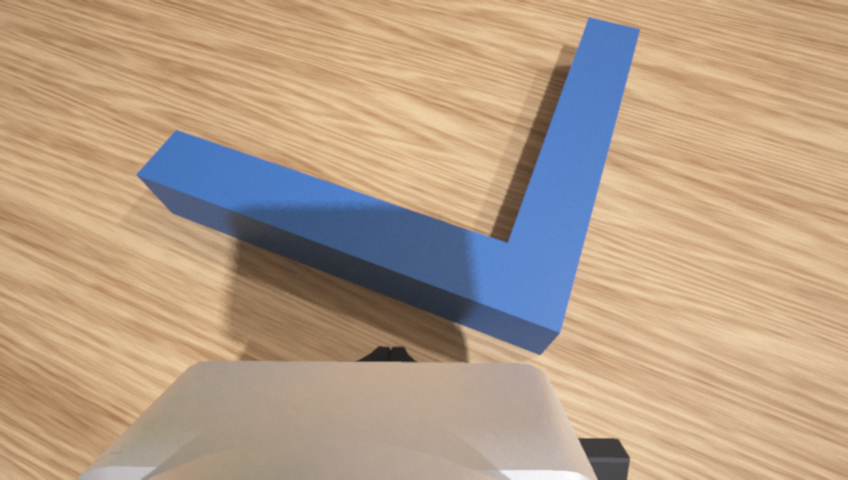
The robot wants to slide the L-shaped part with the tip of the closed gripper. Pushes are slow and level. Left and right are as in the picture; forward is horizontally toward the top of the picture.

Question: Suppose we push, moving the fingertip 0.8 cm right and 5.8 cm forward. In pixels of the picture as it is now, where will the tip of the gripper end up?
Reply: [420, 190]

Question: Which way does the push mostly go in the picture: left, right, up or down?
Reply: up

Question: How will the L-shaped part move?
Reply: It slides, and turns clockwise by about 10° (seen from above).
